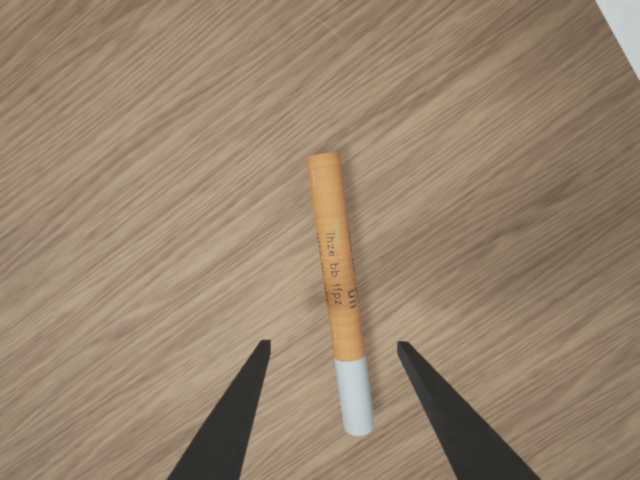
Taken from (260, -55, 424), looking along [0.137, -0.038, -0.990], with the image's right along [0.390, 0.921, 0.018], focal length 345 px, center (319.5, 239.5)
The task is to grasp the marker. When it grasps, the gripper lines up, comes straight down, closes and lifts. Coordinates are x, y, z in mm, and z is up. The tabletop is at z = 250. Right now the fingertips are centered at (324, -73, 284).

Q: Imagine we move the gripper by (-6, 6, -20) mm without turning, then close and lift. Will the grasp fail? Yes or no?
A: Yes

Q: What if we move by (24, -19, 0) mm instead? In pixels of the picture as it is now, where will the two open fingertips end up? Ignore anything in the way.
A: (254, 408) and (376, 409)

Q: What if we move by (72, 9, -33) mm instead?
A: (346, 426) and (444, 427)
